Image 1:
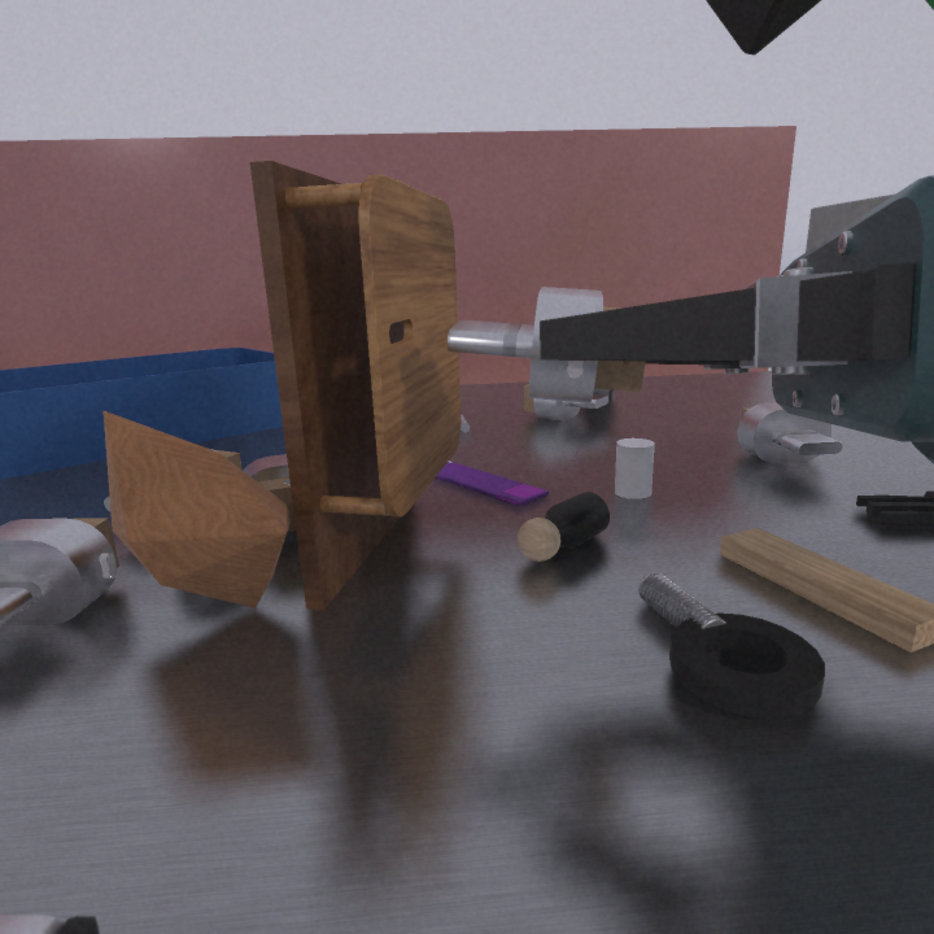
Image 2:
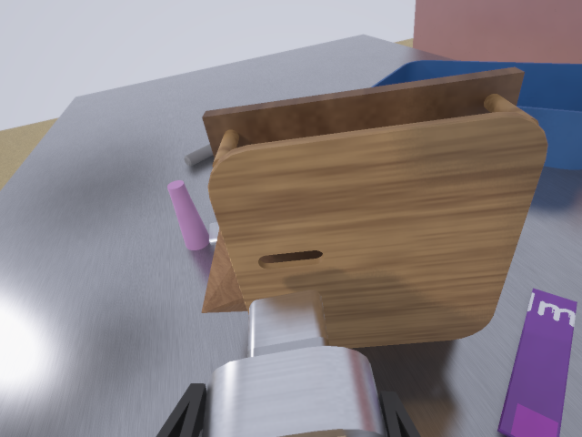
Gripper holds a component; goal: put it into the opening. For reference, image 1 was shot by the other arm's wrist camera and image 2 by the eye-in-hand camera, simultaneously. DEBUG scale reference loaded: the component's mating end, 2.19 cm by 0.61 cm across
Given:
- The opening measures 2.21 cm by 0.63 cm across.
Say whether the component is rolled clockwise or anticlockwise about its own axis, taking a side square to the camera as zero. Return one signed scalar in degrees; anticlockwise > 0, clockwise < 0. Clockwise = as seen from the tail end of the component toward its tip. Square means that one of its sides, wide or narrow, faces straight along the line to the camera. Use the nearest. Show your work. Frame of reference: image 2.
Across its tip, its midline runs from (252, 306) to (318, 294)
Square to the camera, that would run from (250, 302) to (319, 298)
So it's rolled about 11° anticlockwise
=> 11
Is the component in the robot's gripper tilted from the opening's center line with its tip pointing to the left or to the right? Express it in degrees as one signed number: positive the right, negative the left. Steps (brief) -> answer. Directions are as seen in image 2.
Tip at (285, 300)
30 mm back along its center line: (291, 408)
If it were straight, that would be at (283, 404)
The difference has a component of 8.5 px to the right
At about 4.33 px/mm, that's 8.5 / 4.33 = 2.0 mm
Its tail end leans asin(2.0 / 30) = 4° that way, so its tip points to the left
=> -4
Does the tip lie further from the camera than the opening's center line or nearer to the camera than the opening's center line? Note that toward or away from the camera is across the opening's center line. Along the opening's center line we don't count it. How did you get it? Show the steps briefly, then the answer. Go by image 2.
Image 2: tip at (285, 300), opening at (291, 259)
Image 1: tip at (454, 335), opening at (401, 332)
Let g be the gap along the axis, d the offset away from image 2's camera, and s the offset to the right in image 2
s ≈ -1.7 mm
In image 2 it looks 12.0 mm out along the axis: 0.69 g + 0.72 d + 0.01 s = 12.0
In image 1 it looks 14.8 mm out along the axis: 0.95 g - 0.02 d + 0.31 s = 14.8
Solving: g = 16.2 mm, d = 1.2 mm
=> Further
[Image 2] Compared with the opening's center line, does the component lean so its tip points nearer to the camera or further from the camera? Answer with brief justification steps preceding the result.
If it were straight, the component would be seen about 50° from end-on
It's seen about 55° from end-on
Its tail end leans 55 - 50 = 5° further from the camera, so its tip points nearer to the camera
=> Nearer
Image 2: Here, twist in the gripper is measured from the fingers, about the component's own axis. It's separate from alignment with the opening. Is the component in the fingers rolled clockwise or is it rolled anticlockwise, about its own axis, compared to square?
Anticlockwise
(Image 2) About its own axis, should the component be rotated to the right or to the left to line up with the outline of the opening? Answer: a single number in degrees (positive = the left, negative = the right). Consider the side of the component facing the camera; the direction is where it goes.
-5
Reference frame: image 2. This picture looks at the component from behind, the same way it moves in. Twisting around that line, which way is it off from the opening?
Counterclockwise.
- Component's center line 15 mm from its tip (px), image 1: (506, 338)
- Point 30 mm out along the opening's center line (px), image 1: (503, 330)
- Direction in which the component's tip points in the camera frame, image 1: [-0.99, -0.10, 0.13]
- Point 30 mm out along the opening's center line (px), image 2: (290, 339)
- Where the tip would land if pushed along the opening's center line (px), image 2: (285, 262)
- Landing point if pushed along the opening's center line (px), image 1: (399, 335)
